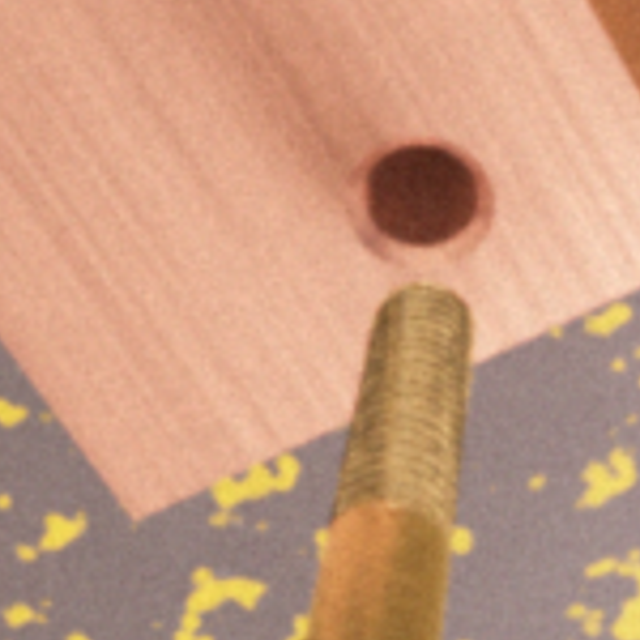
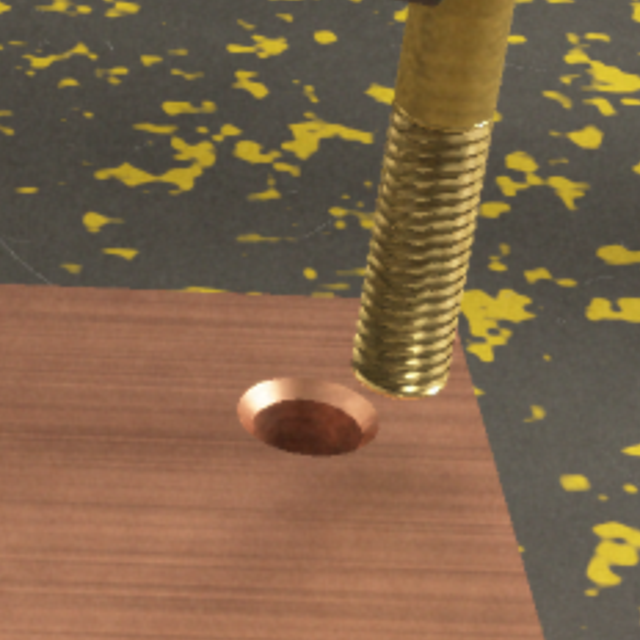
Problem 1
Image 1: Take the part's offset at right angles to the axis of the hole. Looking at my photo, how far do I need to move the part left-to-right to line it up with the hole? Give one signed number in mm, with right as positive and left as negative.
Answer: -2.6 mm

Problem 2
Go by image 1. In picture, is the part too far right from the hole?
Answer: Yes

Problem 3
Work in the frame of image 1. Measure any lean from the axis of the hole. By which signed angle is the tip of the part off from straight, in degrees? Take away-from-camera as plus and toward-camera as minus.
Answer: -2°

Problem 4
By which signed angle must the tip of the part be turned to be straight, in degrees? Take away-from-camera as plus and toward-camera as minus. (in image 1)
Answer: +2°

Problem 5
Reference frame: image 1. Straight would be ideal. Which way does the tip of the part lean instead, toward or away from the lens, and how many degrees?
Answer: Toward the lens, 2°

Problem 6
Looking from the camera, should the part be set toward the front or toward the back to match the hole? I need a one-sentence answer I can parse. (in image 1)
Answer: It should be set toward the front.

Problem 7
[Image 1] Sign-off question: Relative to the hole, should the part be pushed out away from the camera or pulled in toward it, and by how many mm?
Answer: In toward the camera, 10.0 mm

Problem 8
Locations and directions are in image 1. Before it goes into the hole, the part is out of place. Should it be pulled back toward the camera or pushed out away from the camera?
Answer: Pulled back
